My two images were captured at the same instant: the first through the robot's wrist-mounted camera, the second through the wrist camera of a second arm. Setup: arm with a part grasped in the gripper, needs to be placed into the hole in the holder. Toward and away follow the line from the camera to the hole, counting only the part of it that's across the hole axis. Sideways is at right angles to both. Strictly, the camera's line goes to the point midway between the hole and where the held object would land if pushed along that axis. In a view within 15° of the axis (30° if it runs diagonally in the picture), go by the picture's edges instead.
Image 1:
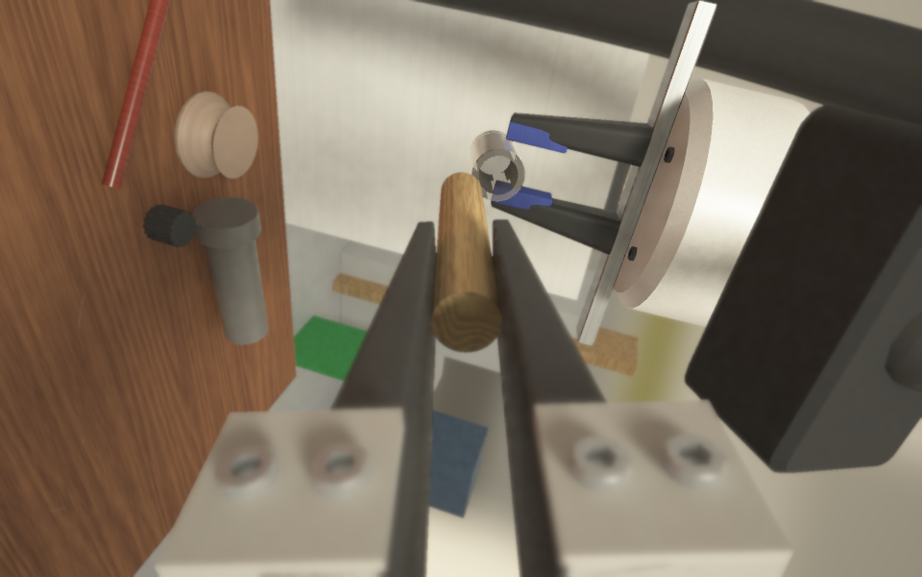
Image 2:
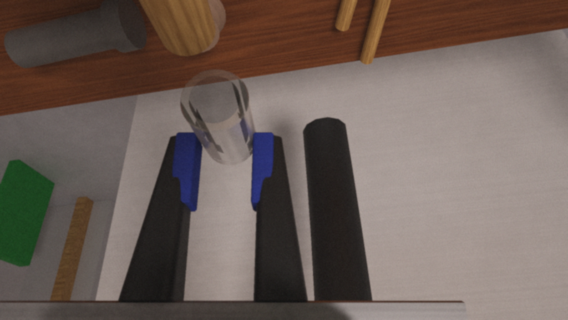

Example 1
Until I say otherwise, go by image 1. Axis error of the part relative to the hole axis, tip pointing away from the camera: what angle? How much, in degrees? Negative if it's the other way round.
-1
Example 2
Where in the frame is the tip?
(461, 192)
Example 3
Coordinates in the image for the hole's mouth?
(498, 175)
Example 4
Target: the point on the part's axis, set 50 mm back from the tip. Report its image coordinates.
(464, 260)
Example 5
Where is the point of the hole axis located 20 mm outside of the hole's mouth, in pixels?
(503, 193)
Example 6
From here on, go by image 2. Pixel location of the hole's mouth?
(214, 99)
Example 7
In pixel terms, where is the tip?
(188, 31)
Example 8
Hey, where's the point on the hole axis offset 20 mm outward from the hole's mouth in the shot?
(196, 55)
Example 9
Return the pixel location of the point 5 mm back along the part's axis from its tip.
(182, 17)
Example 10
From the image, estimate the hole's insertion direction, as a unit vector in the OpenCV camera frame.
[0.00, 0.27, 0.96]
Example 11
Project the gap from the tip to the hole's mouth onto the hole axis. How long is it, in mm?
12 mm
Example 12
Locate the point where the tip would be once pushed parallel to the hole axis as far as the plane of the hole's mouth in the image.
(198, 58)
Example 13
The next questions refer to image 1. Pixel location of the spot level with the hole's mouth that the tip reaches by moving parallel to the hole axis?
(460, 182)
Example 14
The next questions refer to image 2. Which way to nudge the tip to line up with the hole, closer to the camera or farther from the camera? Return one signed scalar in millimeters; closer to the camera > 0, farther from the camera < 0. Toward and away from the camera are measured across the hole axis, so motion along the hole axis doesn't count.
12
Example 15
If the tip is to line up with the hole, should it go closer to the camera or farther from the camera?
closer
